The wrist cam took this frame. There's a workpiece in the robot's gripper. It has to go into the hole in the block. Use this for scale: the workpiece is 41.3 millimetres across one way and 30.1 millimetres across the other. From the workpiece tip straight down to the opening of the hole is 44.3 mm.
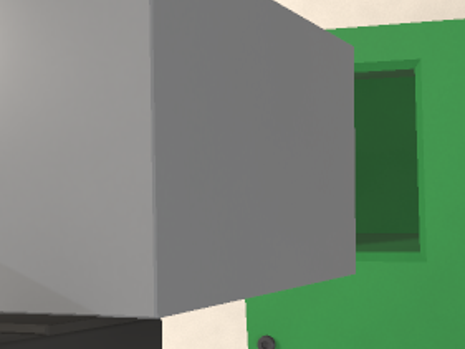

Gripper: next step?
Tilt the workpiece's tail end 6° toward the bottom of the picture, pivoting on its tip. Shift the workpiece 2.6 mm toward the bottom of the picture and 1.1 mm further from the camera. Then slide it straight in.
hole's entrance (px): x=350, y=163
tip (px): x=279, y=162
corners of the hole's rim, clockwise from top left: x=284, y=76, x=412, y=68, x=418, y=253, x=292, y=252
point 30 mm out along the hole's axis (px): x=303, y=172
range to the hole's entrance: 20.3 cm
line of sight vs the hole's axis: 19°
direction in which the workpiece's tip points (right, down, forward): [0.32, -0.03, 0.95]
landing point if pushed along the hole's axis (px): x=352, y=152
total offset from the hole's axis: 2.8 mm
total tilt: 6°
